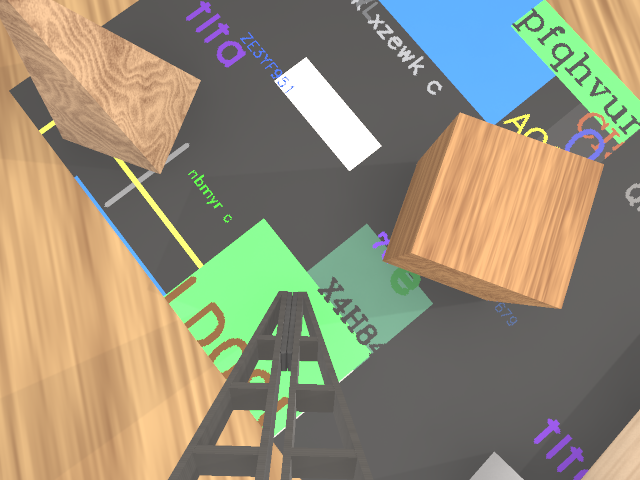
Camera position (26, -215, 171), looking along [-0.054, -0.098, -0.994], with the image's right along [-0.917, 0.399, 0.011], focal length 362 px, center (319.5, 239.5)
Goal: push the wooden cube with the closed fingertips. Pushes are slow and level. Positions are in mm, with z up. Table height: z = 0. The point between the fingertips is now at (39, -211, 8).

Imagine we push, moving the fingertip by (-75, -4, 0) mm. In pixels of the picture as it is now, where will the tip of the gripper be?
(441, 226)

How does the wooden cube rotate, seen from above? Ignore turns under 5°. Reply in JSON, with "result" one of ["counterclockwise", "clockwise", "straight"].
{"result": "straight"}
